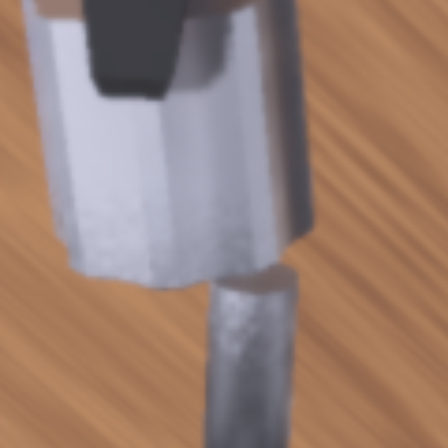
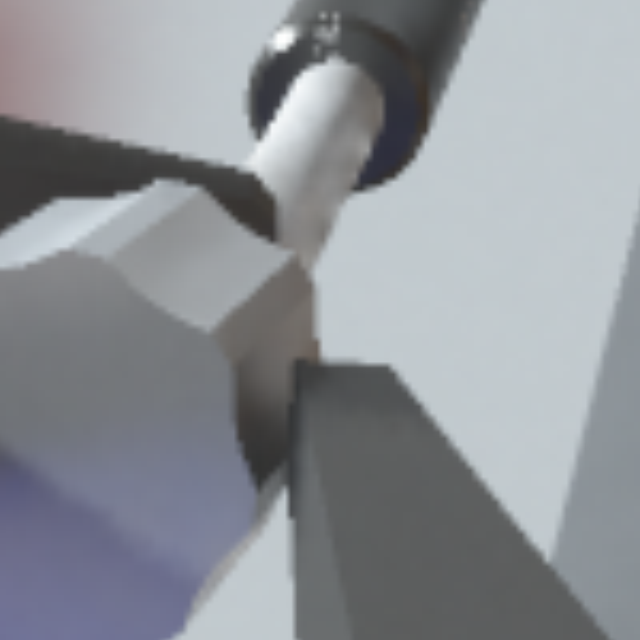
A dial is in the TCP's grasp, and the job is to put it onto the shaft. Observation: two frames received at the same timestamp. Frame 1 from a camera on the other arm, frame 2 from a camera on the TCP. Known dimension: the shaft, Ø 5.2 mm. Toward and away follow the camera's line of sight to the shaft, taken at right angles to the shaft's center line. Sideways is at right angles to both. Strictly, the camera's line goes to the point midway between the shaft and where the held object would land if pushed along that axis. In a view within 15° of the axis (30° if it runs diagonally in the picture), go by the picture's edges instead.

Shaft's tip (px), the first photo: (254, 275)
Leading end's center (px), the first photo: (186, 231)
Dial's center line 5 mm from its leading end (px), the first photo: (177, 151)
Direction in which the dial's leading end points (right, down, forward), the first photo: [0.06, 0.91, 0.42]
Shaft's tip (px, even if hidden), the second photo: (159, 440)
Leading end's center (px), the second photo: (150, 368)
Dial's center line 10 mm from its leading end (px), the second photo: (84, 427)
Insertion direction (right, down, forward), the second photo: [0.15, -0.20, 0.97]
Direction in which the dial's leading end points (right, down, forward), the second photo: [0.19, -0.07, 0.98]
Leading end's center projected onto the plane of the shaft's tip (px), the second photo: (163, 345)
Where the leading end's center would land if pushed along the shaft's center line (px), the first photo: (185, 273)
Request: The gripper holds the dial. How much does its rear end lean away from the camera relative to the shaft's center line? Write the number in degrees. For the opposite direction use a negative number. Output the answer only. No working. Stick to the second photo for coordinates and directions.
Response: -6
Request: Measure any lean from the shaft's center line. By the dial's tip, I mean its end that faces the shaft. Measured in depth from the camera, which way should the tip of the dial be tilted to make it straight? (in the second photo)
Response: Toward the camera
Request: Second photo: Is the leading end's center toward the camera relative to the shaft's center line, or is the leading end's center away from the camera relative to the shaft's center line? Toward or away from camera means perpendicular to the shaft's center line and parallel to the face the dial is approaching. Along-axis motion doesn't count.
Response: Toward
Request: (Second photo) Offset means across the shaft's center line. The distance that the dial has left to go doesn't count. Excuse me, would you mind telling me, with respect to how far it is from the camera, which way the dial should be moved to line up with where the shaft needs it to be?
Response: Farther from the camera
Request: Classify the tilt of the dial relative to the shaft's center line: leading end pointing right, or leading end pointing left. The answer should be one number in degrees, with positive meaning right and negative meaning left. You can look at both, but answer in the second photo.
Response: 6
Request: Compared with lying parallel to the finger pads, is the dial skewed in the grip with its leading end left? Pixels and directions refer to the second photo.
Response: No
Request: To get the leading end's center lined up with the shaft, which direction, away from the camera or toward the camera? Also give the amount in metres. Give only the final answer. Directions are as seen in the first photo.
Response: 0.0000 m
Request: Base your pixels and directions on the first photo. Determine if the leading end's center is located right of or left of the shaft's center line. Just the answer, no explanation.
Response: Left
